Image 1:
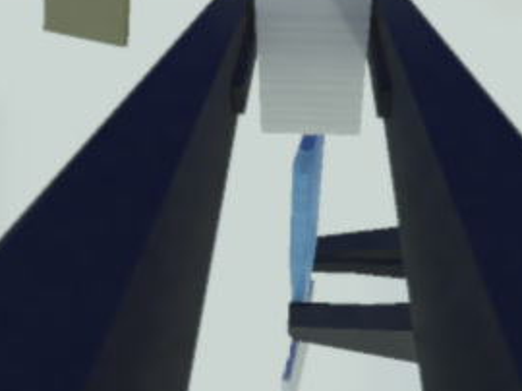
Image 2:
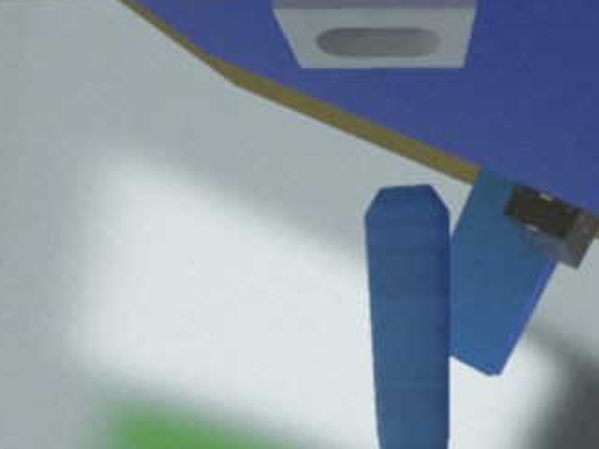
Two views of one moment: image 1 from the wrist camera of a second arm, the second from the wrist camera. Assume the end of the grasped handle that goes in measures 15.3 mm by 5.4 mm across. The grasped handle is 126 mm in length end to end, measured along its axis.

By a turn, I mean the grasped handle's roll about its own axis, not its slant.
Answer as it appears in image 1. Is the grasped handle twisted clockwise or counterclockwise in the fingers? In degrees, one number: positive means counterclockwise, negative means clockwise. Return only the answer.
-14
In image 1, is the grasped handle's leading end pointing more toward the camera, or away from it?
toward
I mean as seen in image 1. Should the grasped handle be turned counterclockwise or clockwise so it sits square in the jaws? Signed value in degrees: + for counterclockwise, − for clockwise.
14
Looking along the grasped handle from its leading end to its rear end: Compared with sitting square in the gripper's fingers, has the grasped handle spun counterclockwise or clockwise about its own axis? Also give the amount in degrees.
clockwise, 14°
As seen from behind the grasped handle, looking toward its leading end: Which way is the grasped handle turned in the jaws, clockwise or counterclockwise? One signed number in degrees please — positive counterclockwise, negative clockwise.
14
